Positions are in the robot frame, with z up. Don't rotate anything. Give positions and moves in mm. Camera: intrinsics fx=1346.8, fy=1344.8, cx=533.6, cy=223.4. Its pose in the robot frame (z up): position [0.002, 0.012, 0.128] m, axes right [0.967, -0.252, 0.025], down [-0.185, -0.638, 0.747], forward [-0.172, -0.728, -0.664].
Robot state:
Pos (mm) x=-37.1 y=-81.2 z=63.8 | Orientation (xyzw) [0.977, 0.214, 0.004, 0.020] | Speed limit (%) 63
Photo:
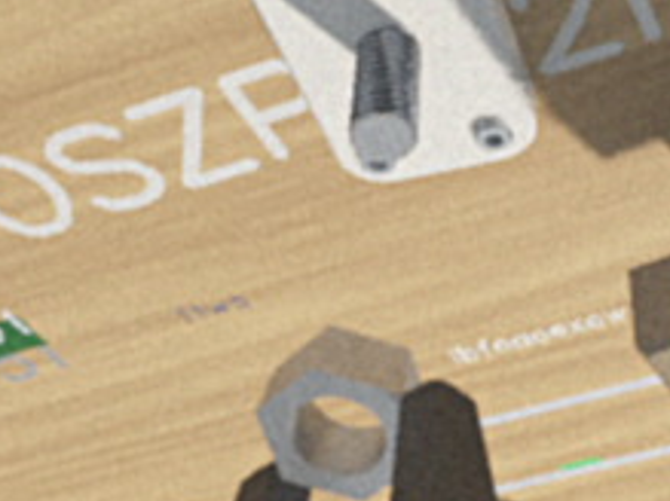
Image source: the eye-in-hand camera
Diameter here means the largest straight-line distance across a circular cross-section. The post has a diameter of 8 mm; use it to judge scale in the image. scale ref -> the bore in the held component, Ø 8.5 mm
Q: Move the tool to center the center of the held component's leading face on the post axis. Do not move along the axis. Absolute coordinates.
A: x=-38.1 y=-86.0 z=63.8

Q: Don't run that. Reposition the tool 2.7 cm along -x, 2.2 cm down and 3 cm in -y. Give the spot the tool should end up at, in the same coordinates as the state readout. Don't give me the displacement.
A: x=-64.1 y=-111.2 z=41.8
